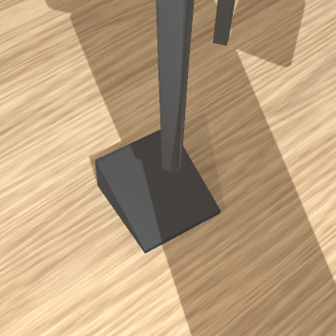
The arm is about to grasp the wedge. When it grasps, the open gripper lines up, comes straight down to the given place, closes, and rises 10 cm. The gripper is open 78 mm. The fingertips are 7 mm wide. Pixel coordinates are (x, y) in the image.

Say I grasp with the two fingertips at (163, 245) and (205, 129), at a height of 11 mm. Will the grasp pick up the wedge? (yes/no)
no
